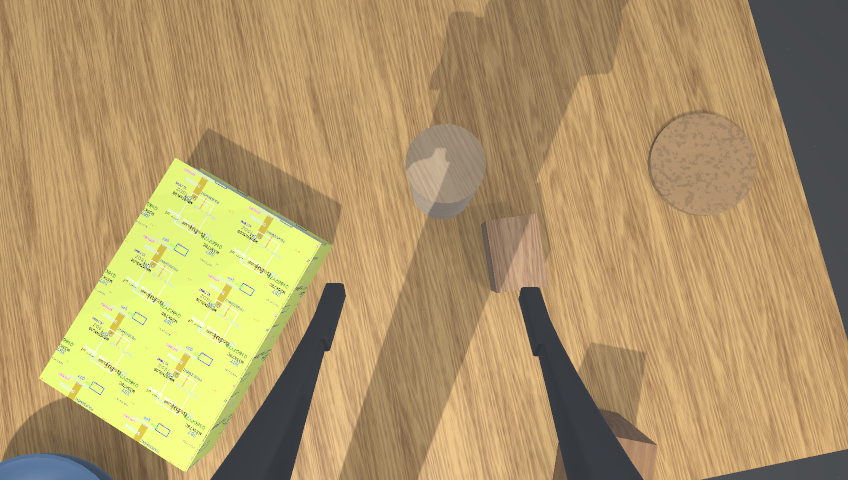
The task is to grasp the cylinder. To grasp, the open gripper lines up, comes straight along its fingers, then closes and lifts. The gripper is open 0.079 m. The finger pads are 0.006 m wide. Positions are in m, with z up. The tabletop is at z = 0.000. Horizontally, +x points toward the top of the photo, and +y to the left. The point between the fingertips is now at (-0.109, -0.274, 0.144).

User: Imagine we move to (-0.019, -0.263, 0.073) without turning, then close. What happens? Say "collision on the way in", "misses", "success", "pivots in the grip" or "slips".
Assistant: collision on the way in

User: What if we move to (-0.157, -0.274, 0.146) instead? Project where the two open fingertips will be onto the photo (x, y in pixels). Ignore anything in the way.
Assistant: (342, 399) and (522, 404)

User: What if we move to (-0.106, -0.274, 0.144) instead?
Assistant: (345, 282) and (519, 285)

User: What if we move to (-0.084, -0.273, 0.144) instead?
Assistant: (342, 235) and (515, 238)

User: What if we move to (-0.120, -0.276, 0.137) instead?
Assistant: (351, 311) and (518, 315)
